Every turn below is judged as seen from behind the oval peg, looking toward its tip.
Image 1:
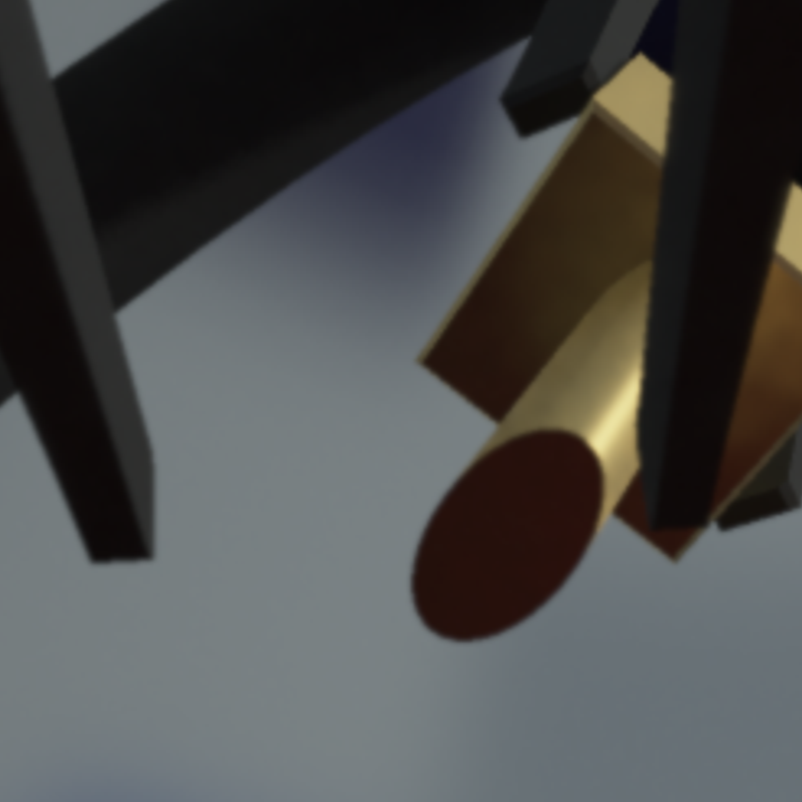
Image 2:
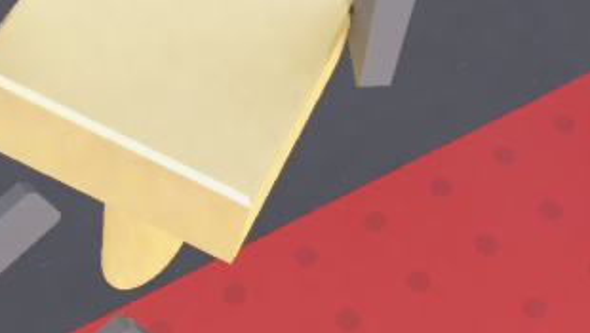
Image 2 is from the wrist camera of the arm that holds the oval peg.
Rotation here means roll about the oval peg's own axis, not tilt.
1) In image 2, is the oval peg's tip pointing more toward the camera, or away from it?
away

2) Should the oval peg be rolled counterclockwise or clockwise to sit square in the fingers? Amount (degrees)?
counterclockwise, 30°
